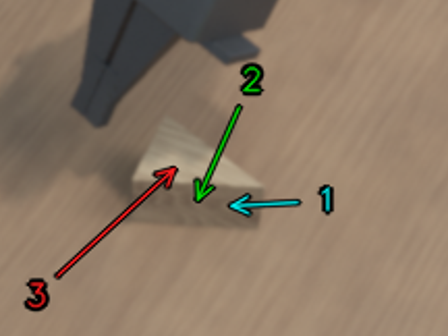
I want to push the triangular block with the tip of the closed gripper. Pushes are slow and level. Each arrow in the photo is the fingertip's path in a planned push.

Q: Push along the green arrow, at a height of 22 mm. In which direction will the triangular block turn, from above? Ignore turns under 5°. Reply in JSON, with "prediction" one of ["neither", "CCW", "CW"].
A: {"prediction": "CW"}

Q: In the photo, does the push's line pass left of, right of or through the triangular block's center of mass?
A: Right of it

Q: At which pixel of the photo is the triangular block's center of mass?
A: (186, 181)

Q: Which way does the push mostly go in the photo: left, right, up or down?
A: down

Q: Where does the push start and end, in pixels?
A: From (239, 107) to (198, 199)
